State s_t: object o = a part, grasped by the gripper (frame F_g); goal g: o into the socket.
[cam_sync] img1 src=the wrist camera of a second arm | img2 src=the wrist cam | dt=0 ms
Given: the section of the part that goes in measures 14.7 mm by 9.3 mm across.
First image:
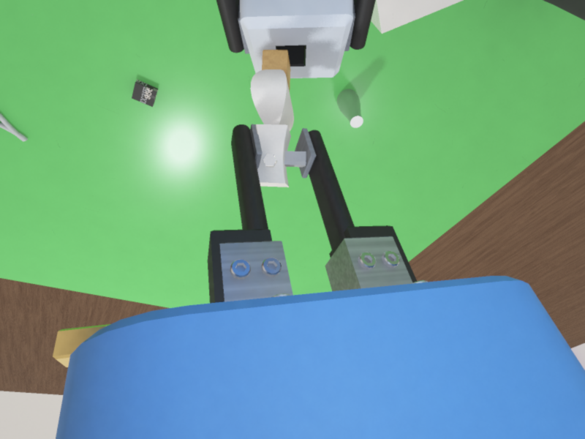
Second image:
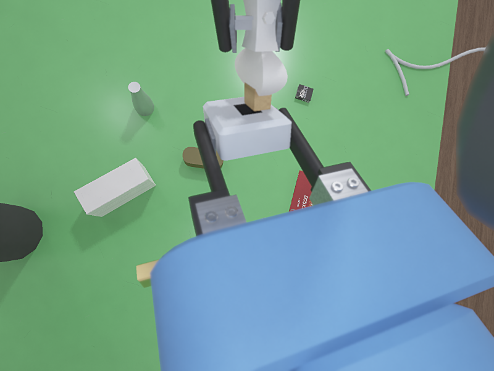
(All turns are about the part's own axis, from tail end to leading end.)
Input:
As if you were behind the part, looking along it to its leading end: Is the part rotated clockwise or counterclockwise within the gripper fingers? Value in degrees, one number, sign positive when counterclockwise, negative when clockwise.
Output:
22.4

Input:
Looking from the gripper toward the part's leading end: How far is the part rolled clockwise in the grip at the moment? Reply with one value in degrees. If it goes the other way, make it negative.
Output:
-22.4

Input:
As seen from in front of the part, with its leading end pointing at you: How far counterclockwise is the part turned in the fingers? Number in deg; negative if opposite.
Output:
-22.4
